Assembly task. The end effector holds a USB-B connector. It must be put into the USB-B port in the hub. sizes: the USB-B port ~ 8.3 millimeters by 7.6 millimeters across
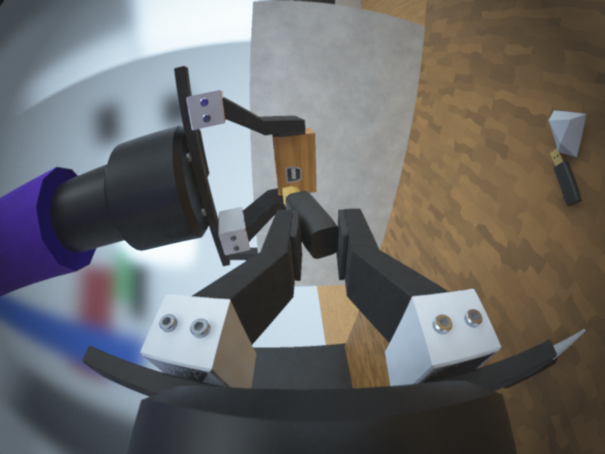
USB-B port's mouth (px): (293, 174)
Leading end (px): (290, 193)
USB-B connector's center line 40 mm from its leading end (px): (324, 241)
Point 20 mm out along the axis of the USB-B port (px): (297, 189)
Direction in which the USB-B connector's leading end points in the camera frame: [-0.36, -0.53, 0.77]
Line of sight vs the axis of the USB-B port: 23 degrees
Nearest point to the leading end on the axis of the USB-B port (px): (298, 195)
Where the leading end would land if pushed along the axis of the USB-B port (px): (286, 173)
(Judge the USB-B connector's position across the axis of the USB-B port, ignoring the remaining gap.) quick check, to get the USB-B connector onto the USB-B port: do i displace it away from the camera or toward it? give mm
away from the camera, 1.5 mm
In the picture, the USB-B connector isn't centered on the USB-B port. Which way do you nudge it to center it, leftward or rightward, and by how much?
Rightward, 3.9 mm
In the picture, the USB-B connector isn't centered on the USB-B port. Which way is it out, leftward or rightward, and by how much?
Leftward, 3.9 mm
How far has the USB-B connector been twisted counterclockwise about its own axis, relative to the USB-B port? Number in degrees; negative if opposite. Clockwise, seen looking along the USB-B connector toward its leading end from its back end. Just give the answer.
0
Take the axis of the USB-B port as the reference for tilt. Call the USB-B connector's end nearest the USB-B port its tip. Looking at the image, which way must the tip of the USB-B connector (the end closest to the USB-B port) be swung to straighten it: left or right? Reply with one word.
right
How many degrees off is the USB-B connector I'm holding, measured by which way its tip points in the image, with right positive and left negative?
-13°
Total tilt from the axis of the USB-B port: 13 degrees
